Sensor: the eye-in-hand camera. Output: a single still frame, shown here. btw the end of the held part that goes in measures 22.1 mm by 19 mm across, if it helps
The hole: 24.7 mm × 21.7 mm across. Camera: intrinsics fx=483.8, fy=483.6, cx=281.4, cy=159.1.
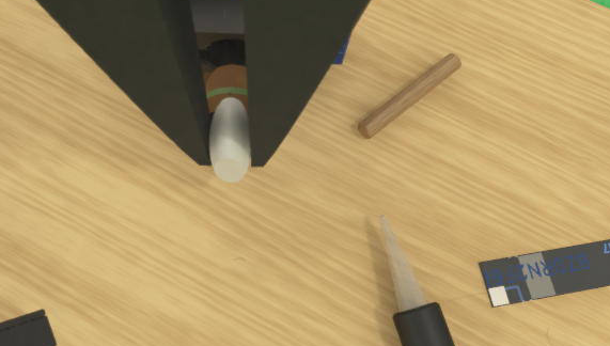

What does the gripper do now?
It's lined up and straight, so guide it straight in.

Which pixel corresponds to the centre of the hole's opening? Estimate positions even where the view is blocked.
[235, 58]

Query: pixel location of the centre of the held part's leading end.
[234, 76]

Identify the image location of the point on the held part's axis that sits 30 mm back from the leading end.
[230, 156]

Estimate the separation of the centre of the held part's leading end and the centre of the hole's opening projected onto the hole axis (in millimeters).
7.3 mm

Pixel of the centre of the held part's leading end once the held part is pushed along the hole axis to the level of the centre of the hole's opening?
[235, 58]

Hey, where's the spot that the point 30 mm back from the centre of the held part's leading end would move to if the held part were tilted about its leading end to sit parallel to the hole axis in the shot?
[230, 156]
